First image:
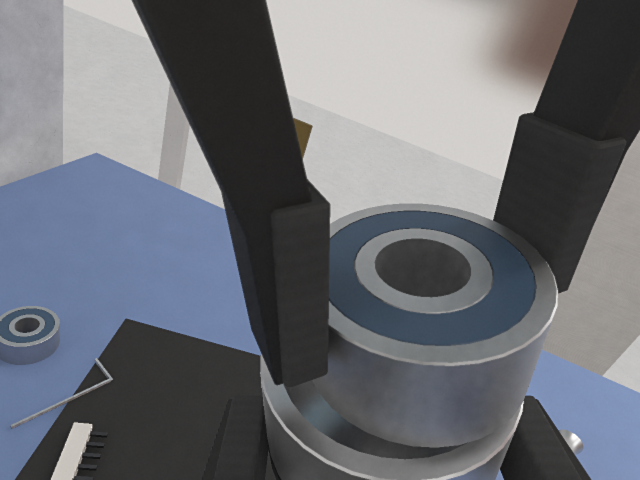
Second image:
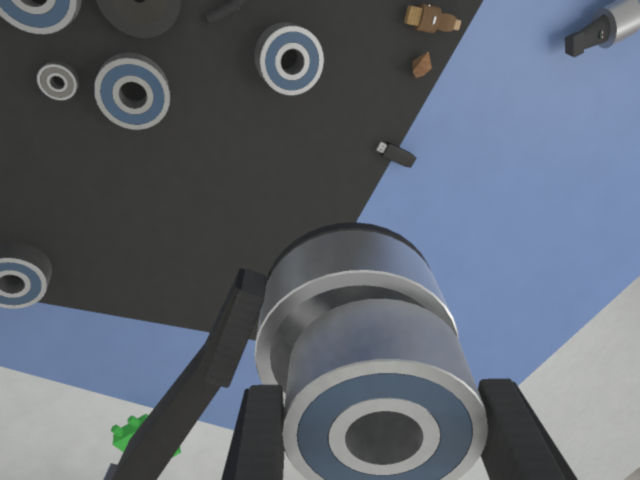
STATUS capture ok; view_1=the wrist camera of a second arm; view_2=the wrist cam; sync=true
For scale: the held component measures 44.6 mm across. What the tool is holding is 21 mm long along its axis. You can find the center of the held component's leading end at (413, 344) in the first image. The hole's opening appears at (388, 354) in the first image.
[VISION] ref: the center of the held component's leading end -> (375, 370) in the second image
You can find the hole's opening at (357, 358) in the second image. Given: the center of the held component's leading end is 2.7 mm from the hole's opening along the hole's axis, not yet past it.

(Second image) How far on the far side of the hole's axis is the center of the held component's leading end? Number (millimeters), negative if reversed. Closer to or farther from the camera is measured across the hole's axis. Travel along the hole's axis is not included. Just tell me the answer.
2.4

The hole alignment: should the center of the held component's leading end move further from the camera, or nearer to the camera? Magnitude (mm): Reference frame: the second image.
nearer, 2.4 mm

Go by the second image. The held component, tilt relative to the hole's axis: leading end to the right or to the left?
right

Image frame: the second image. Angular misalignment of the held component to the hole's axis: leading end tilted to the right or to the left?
right
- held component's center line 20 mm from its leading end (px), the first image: (421, 268)
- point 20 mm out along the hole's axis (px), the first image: (397, 280)
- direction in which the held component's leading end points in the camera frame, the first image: [0.04, 0.82, 0.57]
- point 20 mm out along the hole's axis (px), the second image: (365, 420)
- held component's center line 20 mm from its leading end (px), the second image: (383, 436)
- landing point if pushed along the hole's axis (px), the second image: (374, 363)
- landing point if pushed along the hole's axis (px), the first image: (411, 353)
